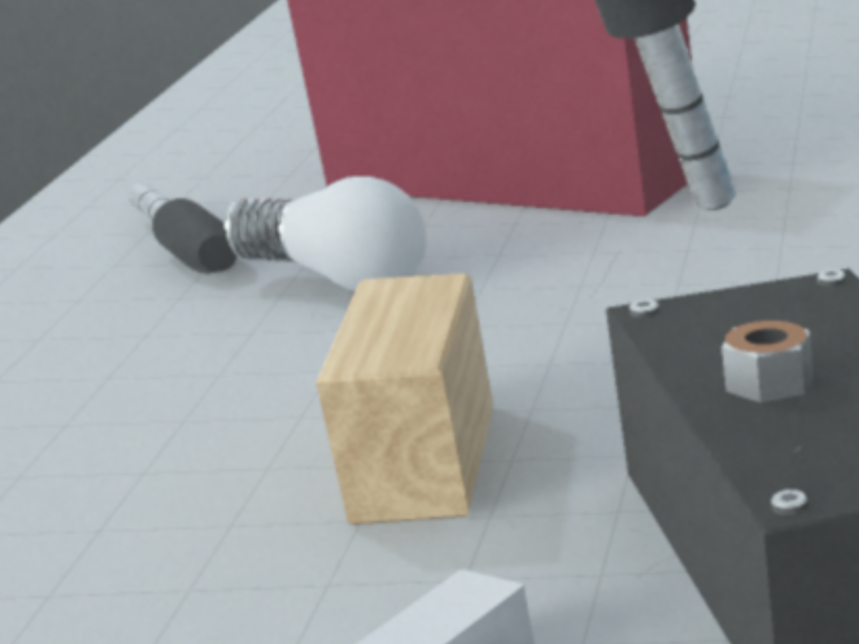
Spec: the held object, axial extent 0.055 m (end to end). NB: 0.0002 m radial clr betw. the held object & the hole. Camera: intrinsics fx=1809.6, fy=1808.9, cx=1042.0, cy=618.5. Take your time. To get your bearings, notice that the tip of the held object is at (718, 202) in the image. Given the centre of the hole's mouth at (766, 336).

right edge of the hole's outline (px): (788, 335)
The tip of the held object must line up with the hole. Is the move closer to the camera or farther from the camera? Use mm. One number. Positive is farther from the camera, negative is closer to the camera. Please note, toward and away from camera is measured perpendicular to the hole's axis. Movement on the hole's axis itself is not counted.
-5
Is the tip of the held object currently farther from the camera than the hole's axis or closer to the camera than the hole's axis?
farther
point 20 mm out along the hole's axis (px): (755, 211)
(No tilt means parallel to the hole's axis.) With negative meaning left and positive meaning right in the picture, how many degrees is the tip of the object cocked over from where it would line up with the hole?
13°
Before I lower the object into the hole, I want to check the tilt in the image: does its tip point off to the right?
Yes
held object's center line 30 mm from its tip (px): (650, 15)
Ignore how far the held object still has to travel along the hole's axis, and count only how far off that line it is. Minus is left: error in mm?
-5 mm
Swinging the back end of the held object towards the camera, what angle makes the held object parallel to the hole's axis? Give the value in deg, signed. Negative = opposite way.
-10
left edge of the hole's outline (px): (744, 338)
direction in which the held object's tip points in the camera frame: [0.19, 0.71, 0.67]
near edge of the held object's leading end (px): (719, 209)
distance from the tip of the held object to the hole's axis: 7 mm
